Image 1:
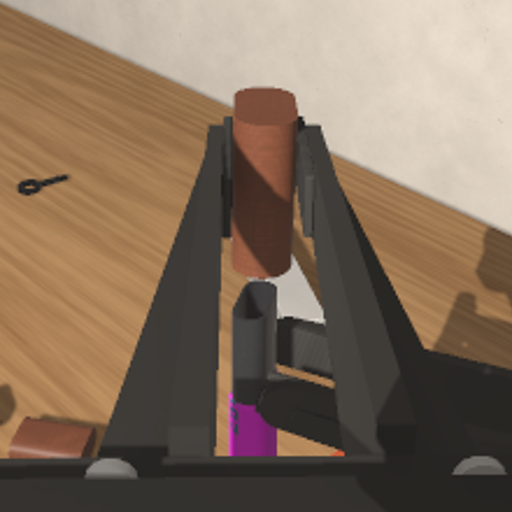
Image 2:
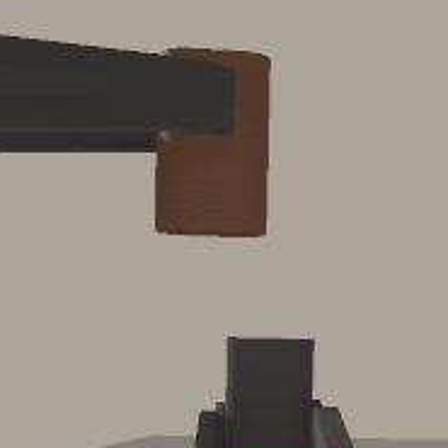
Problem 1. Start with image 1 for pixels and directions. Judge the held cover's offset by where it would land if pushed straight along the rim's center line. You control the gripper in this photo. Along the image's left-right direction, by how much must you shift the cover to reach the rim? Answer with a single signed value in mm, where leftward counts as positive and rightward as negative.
+1.2 mm
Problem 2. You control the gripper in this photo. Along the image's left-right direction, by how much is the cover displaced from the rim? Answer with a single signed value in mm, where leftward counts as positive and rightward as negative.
-1.2 mm
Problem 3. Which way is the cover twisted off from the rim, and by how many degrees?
Counterclockwise, 15°
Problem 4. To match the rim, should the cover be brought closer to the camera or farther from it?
Farther
